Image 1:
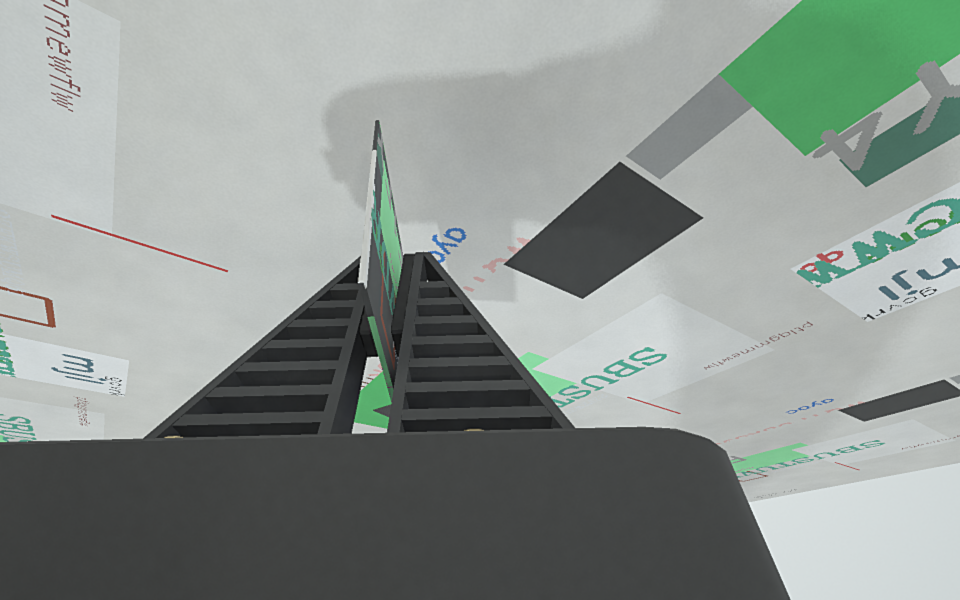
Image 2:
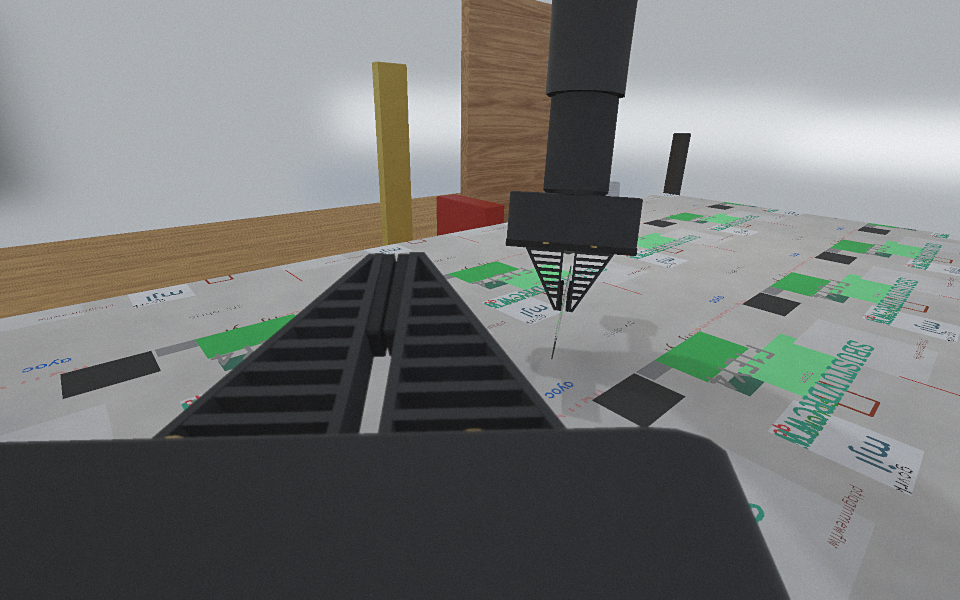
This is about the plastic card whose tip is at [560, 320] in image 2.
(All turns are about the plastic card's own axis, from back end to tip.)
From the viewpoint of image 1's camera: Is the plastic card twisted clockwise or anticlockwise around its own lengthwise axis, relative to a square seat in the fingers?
anticlockwise
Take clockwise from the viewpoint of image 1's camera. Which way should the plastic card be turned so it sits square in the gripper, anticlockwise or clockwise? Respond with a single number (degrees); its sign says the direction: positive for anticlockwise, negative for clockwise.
-6
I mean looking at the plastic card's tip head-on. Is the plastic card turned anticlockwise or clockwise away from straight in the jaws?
clockwise
